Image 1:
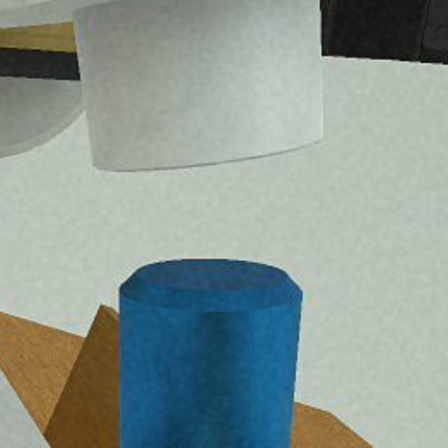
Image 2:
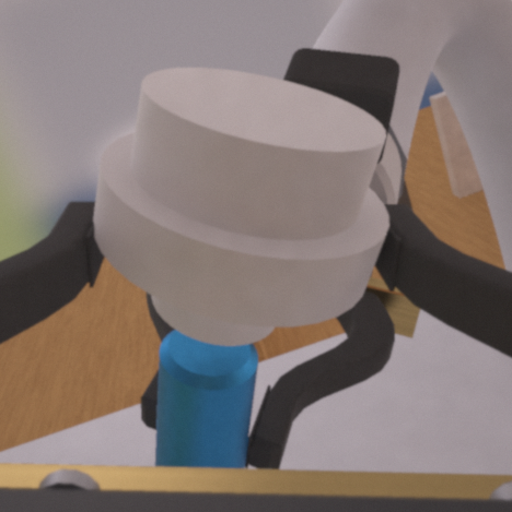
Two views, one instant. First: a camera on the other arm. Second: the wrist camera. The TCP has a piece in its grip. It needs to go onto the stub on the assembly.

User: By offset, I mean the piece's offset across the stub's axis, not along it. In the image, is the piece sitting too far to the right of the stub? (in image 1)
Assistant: No
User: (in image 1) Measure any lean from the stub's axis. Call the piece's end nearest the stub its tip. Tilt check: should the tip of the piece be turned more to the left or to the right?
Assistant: left
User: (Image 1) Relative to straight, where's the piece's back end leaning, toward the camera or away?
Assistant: It's leaning toward the camera.
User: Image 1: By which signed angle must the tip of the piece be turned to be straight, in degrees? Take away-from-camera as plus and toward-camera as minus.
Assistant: -2°
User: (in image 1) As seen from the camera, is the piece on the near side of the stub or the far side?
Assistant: far
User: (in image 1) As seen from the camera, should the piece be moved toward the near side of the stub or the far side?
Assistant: near
